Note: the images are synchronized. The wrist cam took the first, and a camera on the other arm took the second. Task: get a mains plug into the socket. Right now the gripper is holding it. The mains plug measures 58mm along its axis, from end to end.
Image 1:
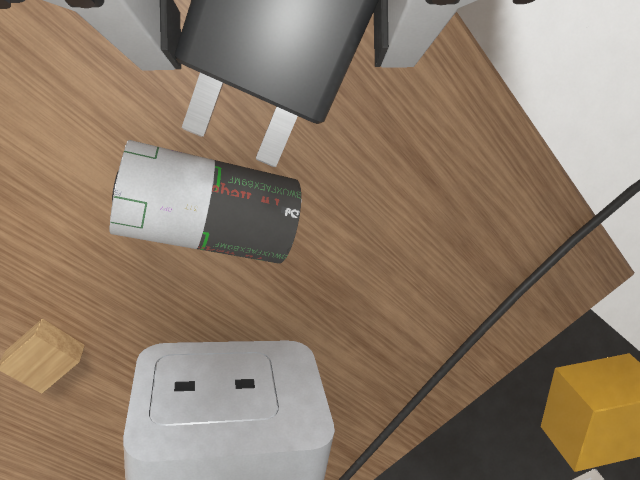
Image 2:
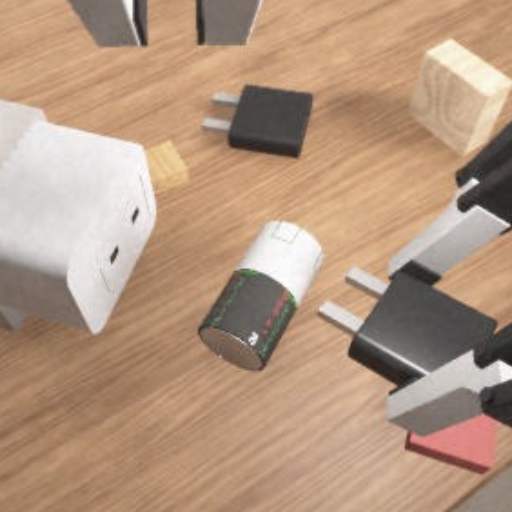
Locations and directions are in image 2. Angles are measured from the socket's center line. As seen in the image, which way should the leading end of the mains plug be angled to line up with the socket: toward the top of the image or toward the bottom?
bottom
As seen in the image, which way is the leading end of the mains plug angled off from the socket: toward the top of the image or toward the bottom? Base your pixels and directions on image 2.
top
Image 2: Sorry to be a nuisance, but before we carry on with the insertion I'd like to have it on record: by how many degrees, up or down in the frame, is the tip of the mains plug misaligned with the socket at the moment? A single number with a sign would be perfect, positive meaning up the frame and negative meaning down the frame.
+14°
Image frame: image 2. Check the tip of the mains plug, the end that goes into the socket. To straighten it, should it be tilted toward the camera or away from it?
Toward the camera
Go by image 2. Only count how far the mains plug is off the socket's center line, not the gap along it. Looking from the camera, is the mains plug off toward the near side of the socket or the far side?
Near side
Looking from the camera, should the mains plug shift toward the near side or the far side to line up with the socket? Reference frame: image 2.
Far side
